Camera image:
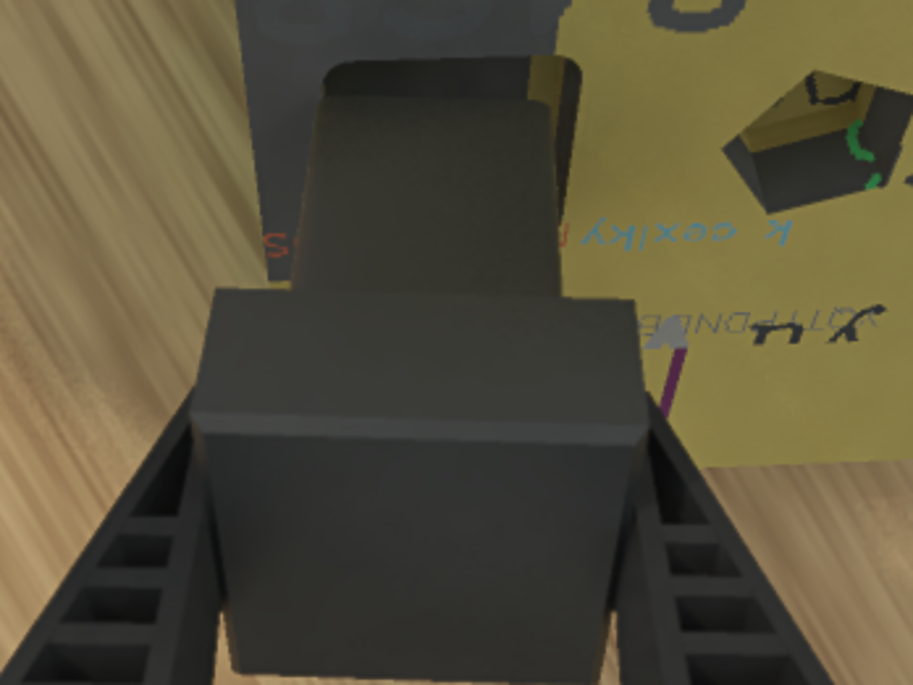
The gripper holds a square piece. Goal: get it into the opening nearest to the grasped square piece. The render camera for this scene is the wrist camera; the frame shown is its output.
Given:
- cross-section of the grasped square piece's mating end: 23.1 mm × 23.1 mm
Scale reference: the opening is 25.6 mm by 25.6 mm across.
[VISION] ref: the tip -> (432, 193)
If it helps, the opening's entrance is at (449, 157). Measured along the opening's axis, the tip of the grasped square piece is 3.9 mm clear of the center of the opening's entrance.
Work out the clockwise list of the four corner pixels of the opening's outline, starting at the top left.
(320, 62), (586, 53), (559, 239), (331, 247)
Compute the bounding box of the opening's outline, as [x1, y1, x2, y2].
[320, 53, 586, 247]
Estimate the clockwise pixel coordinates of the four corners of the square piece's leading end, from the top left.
(320, 96), (548, 102), (532, 280), (329, 274)
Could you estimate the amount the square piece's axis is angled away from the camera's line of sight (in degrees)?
36.0 degrees
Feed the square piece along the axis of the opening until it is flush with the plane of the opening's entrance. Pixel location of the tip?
(430, 166)
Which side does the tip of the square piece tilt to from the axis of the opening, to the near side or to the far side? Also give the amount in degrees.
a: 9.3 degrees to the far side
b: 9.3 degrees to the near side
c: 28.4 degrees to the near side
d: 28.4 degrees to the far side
a
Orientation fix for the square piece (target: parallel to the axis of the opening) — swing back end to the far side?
yes
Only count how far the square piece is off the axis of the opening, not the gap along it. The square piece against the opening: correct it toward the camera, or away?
toward the camera
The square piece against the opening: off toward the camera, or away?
away
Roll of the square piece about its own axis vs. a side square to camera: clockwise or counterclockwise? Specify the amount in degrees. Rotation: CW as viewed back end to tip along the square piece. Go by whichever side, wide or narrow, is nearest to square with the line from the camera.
counterclockwise, 1.0 degrees
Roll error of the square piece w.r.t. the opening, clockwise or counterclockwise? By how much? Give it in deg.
0.0 degrees
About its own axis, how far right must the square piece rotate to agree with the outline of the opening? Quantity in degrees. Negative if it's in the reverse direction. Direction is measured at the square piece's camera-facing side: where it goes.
0.0
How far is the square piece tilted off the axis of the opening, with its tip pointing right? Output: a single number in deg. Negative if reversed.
4.3
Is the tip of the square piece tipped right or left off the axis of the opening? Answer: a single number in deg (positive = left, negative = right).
-4.3
